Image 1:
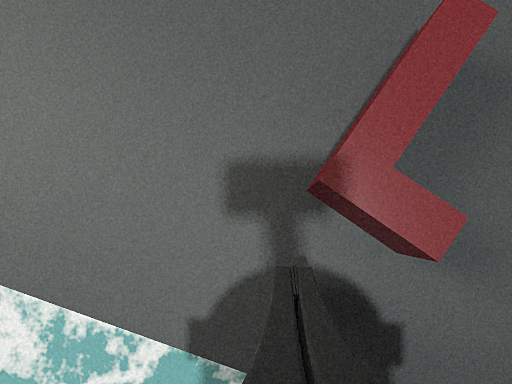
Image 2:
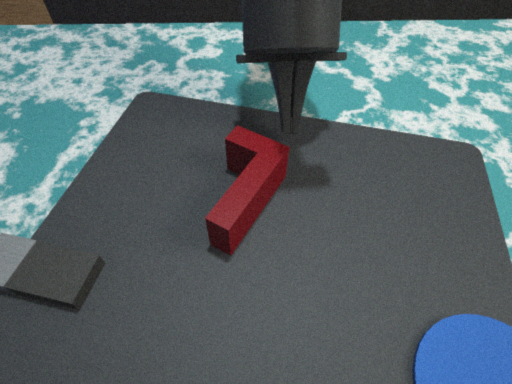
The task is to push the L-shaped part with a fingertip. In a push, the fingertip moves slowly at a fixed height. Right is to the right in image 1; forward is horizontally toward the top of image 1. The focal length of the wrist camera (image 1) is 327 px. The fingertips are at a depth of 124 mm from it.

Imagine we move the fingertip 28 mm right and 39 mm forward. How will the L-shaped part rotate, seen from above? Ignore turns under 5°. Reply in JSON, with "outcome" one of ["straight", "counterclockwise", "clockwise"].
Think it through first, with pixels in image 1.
The push goes from [292, 281] to [363, 177].
In image 1, it goes mostly up.
The center of mass is at [392, 137].
The push's line passes through the center of mass.
Pushing up, through the center of mass, slides it with almost no turn.
Answer: {"outcome": "straight"}
